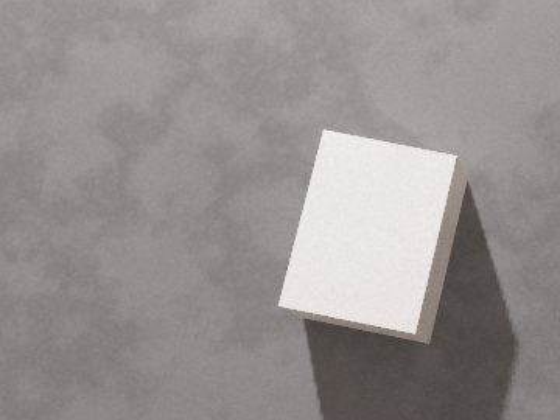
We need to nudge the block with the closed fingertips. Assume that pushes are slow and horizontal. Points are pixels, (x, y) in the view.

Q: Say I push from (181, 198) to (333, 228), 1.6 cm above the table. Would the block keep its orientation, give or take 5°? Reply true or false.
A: true
